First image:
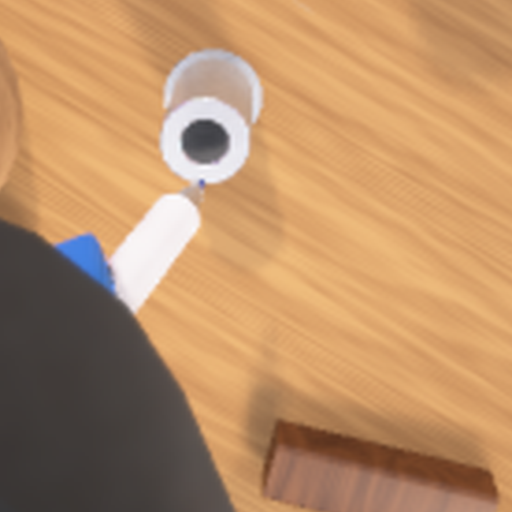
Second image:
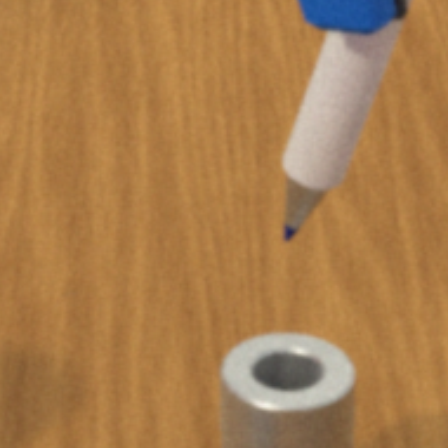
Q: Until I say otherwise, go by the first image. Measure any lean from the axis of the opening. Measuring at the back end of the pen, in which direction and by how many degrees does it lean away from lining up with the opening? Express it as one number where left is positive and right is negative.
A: +16°
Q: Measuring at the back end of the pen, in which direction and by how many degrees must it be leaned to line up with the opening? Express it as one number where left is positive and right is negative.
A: -16°
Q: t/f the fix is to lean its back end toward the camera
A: true
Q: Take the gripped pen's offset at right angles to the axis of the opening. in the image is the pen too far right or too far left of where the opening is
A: too far right
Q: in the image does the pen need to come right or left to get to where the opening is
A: left
